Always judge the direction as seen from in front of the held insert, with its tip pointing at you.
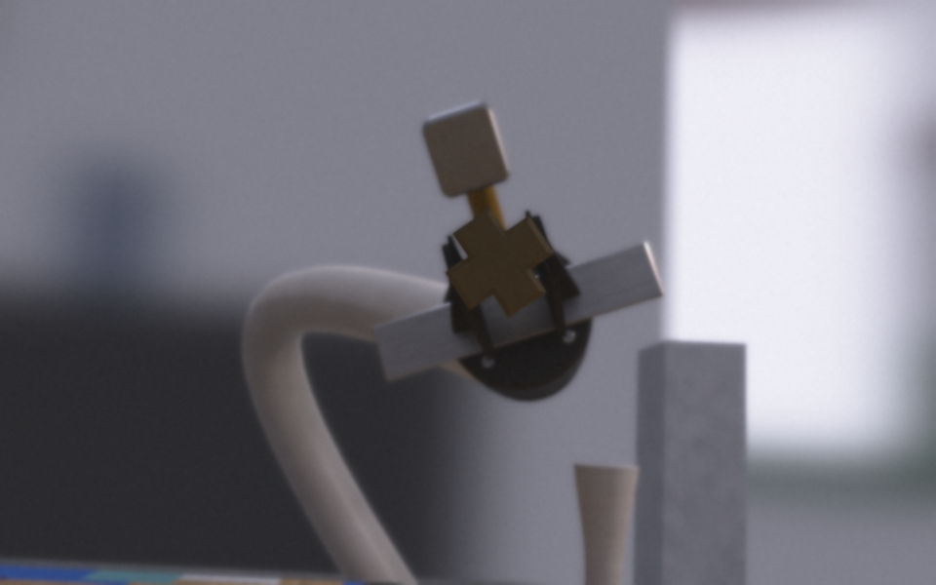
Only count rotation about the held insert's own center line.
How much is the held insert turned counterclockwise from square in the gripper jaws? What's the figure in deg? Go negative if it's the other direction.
17
